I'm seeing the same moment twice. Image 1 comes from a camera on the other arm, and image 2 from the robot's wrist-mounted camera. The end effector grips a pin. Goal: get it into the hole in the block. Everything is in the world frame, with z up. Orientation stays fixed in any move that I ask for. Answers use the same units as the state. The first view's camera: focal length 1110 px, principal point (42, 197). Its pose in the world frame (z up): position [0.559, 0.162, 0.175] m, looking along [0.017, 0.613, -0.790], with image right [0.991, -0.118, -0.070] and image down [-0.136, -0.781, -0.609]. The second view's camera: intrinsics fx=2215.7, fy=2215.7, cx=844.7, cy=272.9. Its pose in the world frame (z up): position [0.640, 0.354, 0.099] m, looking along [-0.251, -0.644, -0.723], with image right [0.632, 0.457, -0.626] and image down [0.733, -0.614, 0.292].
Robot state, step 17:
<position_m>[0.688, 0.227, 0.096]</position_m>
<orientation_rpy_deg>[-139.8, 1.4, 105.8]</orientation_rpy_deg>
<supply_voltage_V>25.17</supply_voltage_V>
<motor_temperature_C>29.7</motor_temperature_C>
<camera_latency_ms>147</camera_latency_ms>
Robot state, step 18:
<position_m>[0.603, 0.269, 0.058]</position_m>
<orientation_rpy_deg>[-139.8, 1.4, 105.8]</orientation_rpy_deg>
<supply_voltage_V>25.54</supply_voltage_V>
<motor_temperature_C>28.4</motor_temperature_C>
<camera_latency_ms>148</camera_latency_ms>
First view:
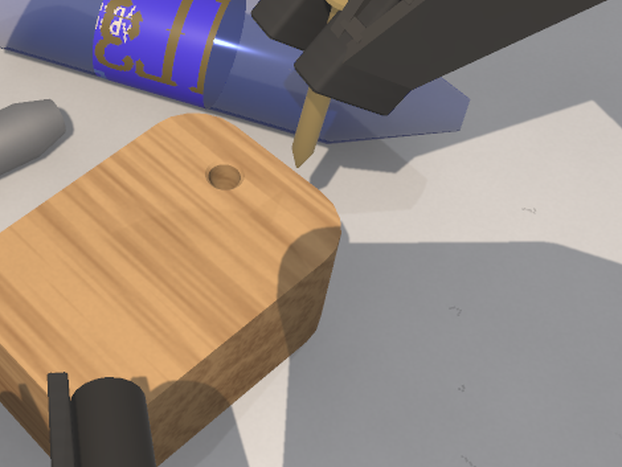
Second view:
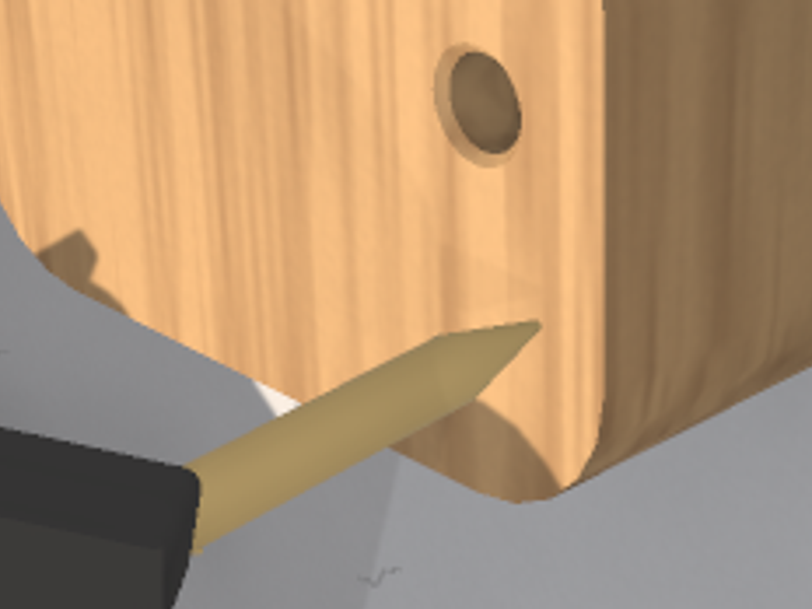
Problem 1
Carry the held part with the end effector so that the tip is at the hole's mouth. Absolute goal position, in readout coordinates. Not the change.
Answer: [0.592, 0.272, 0.055]
